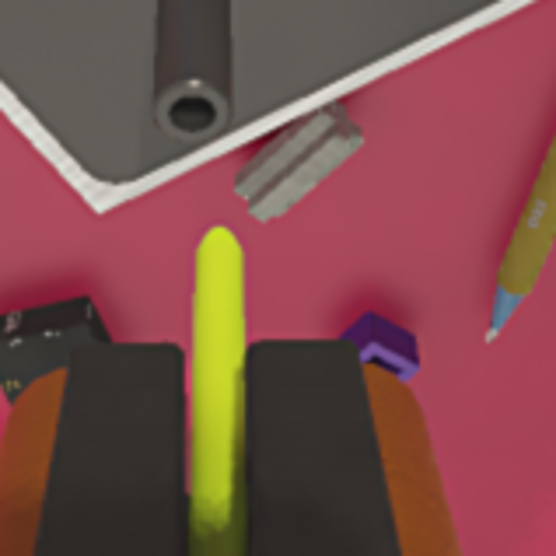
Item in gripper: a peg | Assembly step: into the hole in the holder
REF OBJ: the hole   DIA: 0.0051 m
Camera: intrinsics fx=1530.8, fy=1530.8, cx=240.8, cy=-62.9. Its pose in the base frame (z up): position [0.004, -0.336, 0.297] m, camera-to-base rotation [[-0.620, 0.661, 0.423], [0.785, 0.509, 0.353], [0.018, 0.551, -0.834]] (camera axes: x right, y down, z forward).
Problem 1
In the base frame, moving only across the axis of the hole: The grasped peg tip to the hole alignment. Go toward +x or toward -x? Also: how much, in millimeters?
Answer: +x, 2.2 mm
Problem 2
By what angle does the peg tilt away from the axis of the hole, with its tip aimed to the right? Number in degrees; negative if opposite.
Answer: 1
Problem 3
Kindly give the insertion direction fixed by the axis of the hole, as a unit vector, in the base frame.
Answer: [0.00, 0.00, -1.00]
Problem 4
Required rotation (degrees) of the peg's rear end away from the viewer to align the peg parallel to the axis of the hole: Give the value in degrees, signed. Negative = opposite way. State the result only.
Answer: 6
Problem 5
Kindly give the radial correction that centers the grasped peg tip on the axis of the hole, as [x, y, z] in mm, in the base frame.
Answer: [2.2, -1.7, 0.0]
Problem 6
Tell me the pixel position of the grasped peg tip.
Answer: (219, 238)
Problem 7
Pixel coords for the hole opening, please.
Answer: (192, 113)
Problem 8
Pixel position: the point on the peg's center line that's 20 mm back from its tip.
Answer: (218, 388)
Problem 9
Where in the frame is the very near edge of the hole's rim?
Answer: (192, 95)
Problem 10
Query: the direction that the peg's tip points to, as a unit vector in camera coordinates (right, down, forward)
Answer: [-0.01, -0.45, 0.89]
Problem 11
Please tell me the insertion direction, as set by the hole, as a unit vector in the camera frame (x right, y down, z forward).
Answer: [-0.02, -0.55, 0.83]
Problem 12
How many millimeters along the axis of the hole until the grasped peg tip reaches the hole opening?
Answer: 19.3 mm
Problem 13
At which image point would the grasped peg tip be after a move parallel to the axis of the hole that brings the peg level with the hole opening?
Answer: (218, 108)
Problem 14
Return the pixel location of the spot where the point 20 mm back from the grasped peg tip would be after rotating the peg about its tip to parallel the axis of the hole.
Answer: (220, 407)
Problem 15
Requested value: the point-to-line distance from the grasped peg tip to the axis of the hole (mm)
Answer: 2.8 mm
